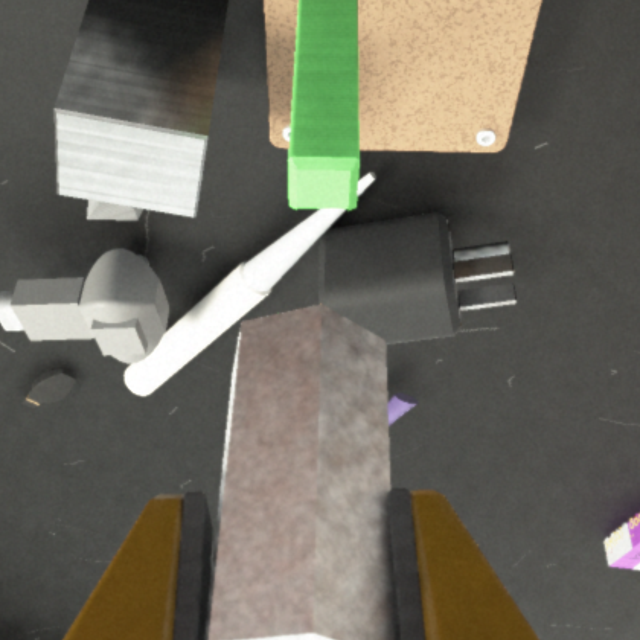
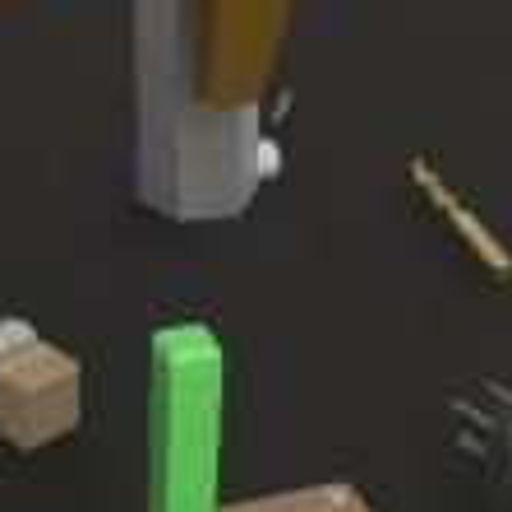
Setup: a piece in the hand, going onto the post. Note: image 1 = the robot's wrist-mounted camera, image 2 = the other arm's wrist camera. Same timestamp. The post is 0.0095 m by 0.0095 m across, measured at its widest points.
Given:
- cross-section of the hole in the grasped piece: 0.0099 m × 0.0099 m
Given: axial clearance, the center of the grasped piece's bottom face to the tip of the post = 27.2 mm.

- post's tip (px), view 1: [323, 189]
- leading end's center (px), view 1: [307, 354]
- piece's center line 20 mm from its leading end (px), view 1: [301, 508]
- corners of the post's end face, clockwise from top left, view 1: [294, 167], [353, 168], [350, 211], [294, 209]
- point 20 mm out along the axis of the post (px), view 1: [320, 304]
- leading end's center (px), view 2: [198, 195]
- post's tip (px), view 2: [187, 338]
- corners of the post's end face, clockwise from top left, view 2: [157, 330], [200, 322], [217, 346], [173, 354]
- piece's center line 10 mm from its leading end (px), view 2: [198, 137]
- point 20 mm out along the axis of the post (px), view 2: [191, 232]
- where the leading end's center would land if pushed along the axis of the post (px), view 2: [192, 342]
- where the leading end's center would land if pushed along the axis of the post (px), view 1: [313, 191]

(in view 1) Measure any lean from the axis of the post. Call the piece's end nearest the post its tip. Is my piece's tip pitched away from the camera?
Yes.

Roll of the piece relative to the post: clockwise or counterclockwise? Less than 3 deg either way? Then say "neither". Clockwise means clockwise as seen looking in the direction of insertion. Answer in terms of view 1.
clockwise

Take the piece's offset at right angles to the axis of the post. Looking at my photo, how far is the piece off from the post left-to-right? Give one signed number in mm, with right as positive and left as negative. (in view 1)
-1 mm

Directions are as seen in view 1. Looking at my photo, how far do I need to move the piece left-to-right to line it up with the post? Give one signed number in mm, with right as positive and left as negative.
+1 mm
